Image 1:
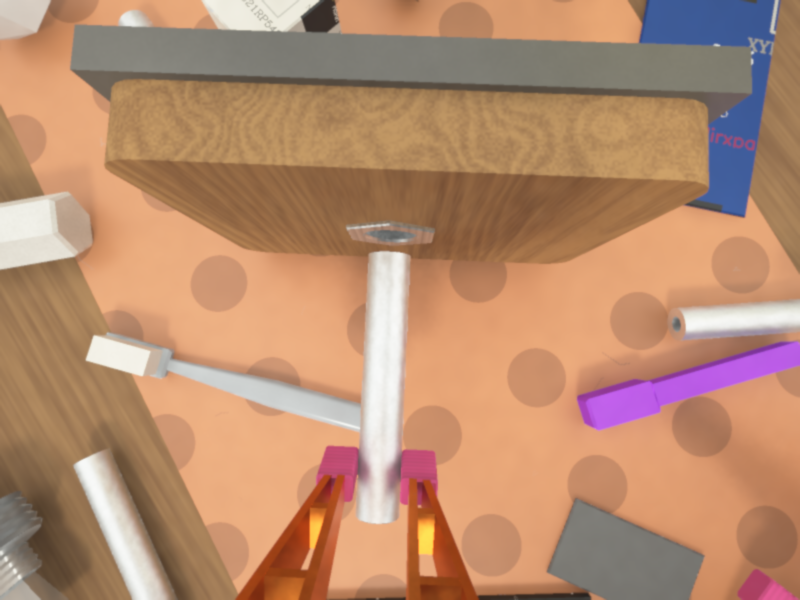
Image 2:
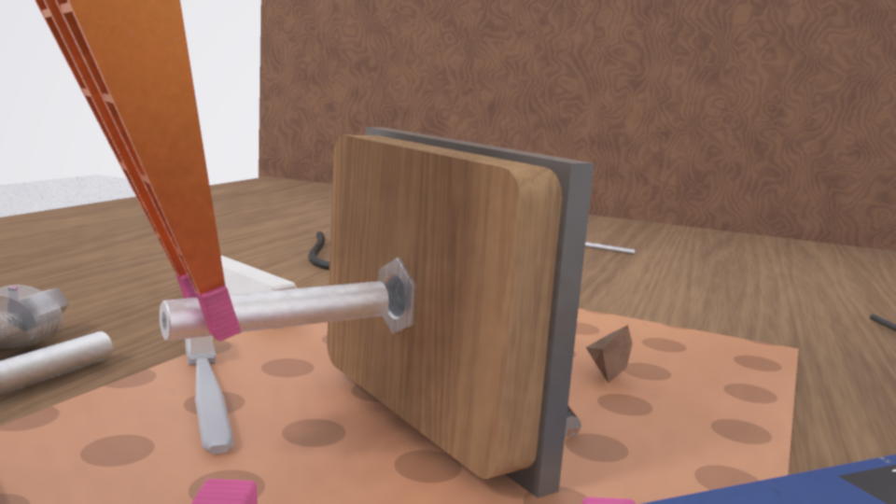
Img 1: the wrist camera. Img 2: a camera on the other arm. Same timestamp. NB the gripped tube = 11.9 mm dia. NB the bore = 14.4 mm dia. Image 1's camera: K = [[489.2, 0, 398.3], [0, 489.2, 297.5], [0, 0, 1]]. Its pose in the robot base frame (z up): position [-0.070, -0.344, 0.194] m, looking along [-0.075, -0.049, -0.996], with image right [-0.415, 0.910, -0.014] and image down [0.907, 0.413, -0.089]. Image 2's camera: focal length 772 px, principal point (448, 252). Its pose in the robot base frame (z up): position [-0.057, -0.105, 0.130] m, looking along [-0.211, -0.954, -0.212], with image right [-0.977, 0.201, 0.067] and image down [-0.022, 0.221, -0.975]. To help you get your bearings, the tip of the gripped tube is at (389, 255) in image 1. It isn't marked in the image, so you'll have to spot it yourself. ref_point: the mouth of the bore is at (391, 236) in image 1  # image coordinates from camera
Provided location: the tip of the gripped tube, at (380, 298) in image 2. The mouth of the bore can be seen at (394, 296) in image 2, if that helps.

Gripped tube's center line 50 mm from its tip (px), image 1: (381, 435)
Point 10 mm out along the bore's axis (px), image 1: (389, 271)
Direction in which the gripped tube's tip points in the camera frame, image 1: [0.04, -0.99, 0.09]
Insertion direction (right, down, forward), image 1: [0.04, -1.00, 0.09]
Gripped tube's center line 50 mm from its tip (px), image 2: (236, 313)
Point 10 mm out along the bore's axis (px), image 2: (368, 299)
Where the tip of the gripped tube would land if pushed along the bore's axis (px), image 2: (393, 297)
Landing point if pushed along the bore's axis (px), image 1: (390, 236)
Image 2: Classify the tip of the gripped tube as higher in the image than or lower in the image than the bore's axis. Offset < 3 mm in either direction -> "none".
none
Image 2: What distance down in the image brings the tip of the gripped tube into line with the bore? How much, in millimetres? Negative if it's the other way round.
0
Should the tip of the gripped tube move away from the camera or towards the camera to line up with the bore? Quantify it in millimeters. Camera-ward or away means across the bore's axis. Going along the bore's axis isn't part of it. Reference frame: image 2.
0 mm
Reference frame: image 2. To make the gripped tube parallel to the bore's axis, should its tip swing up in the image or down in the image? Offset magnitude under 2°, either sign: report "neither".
neither
